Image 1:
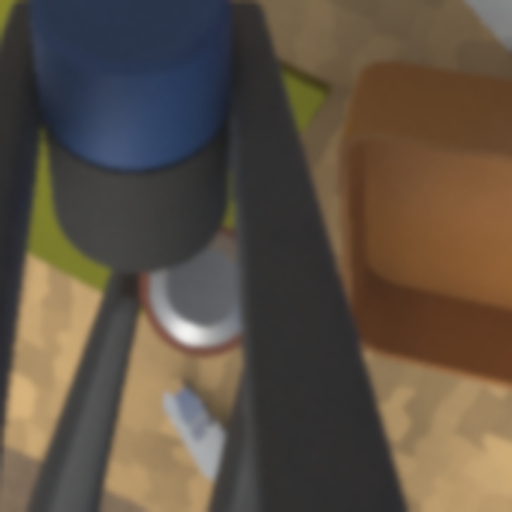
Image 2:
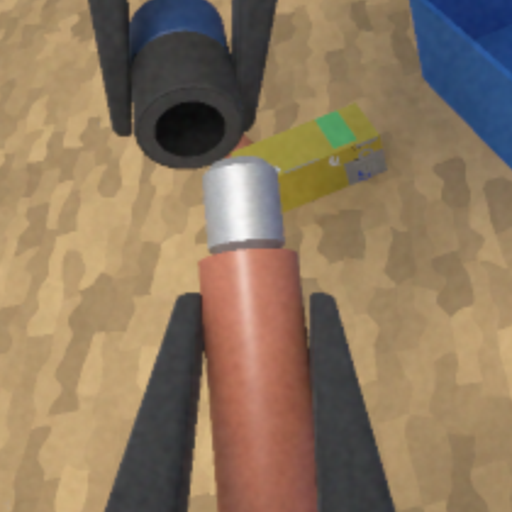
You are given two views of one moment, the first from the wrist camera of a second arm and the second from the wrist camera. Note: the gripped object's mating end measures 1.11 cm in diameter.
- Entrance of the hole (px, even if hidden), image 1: x=140, y=194
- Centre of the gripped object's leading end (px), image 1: x=202, y=286
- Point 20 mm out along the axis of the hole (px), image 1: x=146, y=310
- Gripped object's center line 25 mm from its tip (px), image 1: x=202, y=288
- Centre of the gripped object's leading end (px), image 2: x=238, y=164
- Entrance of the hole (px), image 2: x=190, y=129
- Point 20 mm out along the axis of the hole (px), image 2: x=203, y=219
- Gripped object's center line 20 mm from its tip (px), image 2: x=252, y=301
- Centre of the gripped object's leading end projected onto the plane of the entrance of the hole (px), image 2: x=228, y=115
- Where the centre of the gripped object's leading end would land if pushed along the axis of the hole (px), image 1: x=201, y=217

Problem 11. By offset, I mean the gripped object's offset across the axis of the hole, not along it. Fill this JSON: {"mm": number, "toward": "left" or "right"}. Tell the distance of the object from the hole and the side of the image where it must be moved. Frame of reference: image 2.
{"mm": 6, "toward": "left"}

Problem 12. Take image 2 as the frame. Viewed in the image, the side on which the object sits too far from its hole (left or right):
Right

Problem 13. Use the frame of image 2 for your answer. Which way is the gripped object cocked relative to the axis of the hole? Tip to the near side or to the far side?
Near side

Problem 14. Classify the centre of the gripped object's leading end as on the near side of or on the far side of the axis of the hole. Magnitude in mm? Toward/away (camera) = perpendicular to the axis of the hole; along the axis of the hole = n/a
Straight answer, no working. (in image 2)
Near side, 1 mm

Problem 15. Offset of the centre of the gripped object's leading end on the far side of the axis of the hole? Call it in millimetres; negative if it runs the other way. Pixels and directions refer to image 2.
-1

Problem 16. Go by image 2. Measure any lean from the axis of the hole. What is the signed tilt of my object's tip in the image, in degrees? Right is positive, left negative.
5°

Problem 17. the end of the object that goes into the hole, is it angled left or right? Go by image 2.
right

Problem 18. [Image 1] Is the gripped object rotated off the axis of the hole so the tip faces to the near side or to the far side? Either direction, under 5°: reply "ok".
Near side

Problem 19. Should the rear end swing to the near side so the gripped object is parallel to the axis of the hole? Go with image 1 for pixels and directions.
Yes
